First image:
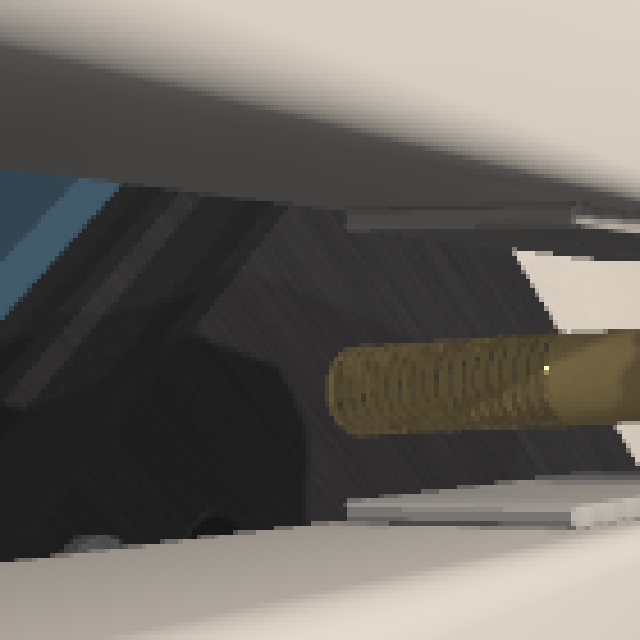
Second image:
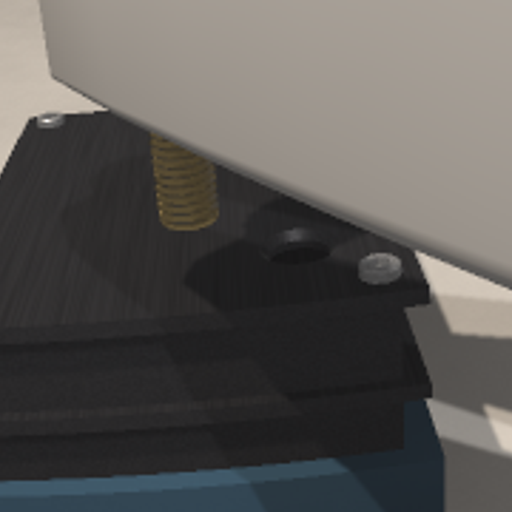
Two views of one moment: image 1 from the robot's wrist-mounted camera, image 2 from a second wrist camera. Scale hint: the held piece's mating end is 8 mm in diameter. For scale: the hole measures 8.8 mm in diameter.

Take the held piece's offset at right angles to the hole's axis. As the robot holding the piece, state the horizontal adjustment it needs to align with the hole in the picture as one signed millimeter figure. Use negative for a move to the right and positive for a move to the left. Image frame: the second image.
-14 mm
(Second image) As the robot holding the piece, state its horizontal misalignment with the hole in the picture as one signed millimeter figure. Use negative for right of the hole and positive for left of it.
+14 mm
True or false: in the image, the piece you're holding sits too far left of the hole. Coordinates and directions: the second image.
True
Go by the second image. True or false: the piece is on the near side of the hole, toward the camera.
True
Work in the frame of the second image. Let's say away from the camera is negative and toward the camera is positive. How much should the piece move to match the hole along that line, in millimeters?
-6 mm
